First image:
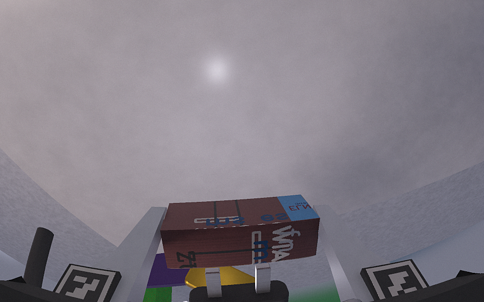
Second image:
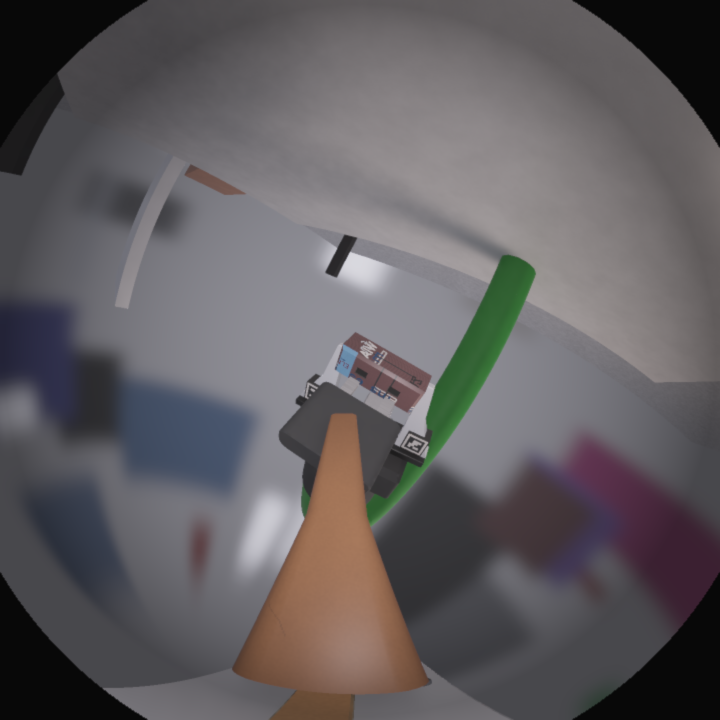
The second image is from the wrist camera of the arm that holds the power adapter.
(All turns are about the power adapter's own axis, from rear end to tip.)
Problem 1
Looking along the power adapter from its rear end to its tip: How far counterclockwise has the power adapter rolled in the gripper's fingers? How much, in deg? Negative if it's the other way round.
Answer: -18
